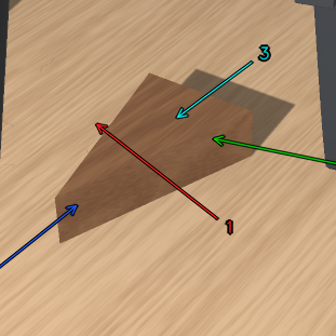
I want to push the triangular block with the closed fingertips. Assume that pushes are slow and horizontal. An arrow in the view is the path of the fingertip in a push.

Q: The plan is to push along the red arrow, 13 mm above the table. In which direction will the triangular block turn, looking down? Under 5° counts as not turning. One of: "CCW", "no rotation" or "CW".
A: CW
